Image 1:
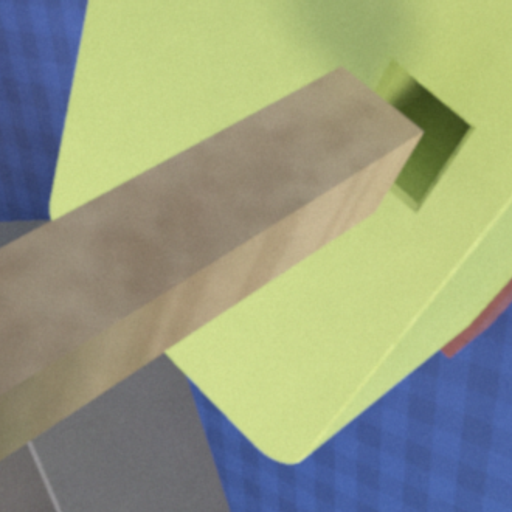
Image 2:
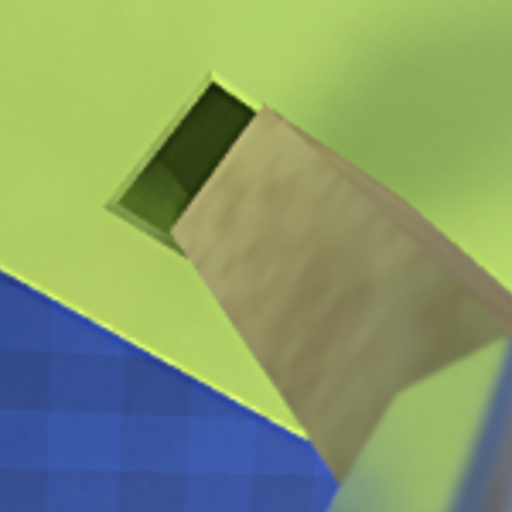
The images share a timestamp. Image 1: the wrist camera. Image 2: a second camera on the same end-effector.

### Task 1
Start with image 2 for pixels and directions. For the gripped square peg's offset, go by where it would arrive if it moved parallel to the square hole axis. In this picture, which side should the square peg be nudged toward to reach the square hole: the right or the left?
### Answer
It should be nudged toward the left.
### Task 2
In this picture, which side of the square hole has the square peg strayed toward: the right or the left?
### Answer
It has strayed toward the right.
